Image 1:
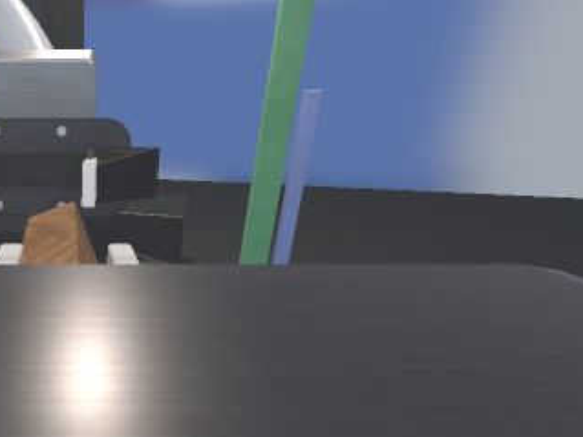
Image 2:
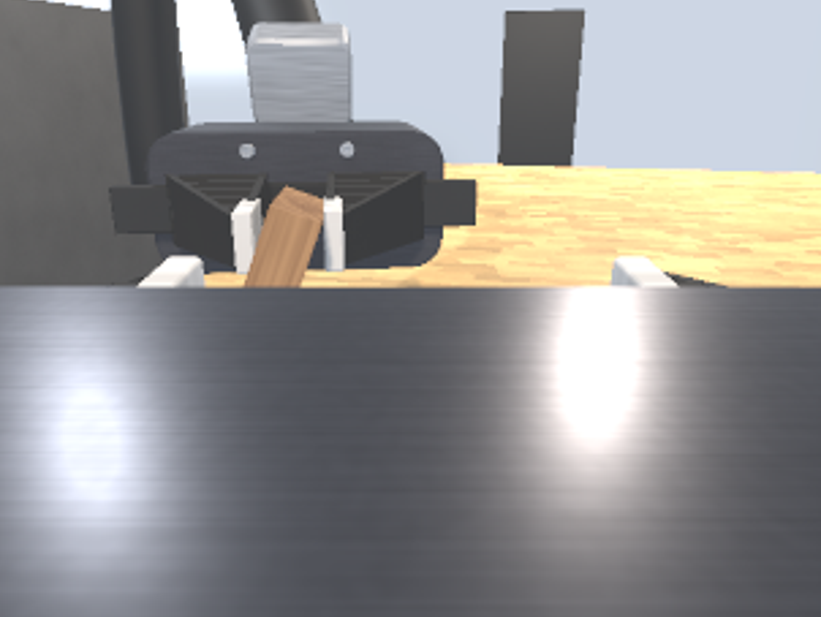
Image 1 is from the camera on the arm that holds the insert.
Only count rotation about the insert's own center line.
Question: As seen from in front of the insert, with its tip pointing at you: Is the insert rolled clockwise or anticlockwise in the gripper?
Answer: Clockwise

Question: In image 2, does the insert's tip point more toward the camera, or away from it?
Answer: Toward

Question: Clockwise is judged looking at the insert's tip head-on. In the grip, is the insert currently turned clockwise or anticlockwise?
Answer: Clockwise
